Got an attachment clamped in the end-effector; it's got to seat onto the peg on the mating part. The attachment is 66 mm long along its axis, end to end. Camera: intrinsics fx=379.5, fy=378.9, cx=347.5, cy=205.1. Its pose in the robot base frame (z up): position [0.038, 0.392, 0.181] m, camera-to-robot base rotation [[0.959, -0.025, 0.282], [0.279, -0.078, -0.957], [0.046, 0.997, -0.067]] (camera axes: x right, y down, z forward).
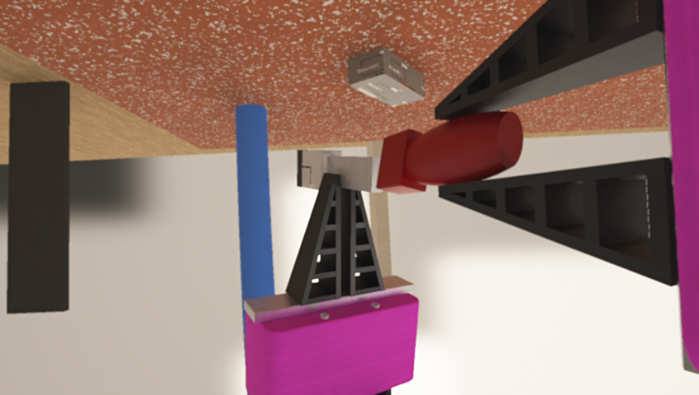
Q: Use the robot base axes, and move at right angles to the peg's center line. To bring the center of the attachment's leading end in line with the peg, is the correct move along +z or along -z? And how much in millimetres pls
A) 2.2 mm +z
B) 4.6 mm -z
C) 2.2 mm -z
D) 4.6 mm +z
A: D

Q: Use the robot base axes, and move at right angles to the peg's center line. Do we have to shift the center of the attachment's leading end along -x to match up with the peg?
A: No

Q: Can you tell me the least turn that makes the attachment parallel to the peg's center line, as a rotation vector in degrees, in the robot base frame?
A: [9, -1, -4]

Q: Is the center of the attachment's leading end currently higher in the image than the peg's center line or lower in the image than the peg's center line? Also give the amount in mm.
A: Higher, 4.6 mm

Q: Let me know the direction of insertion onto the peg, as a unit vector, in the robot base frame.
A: [-0.25, -0.95, -0.20]

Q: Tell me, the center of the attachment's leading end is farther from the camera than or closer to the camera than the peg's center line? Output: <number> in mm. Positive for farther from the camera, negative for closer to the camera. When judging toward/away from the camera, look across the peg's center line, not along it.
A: -1.4

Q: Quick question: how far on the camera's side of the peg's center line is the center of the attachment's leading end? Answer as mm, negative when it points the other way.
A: 1.4

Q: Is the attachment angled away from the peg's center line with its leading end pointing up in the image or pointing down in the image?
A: Down

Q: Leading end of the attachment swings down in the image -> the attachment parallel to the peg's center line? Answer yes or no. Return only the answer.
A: No

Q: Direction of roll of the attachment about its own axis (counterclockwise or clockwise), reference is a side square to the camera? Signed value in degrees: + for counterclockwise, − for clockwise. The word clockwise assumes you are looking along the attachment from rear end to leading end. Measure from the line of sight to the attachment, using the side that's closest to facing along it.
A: -25

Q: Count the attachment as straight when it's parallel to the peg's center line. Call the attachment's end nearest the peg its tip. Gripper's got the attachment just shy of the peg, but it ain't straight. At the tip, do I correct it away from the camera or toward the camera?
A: Toward

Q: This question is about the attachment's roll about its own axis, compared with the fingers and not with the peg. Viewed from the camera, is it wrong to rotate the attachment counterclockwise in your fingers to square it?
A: No

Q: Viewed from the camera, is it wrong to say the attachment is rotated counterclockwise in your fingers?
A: Yes

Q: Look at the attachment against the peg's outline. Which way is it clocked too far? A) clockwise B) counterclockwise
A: A

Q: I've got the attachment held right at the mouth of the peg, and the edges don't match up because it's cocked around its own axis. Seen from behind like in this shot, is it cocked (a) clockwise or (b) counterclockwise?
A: a

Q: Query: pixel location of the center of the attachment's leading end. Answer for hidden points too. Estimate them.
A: (391, 166)

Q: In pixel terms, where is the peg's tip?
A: (377, 174)

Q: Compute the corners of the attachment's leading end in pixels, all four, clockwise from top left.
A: (383, 136), (407, 144), (399, 194), (375, 188)

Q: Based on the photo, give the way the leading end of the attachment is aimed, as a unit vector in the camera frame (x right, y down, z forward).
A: [-0.46, 0.03, 0.89]

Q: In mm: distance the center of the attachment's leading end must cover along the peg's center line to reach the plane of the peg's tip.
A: 12.8 mm

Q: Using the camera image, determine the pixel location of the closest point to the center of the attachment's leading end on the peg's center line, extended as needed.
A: (393, 176)

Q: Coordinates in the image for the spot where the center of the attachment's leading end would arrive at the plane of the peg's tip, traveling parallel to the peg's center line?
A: (375, 165)

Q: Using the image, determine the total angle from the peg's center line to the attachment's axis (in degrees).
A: 10°
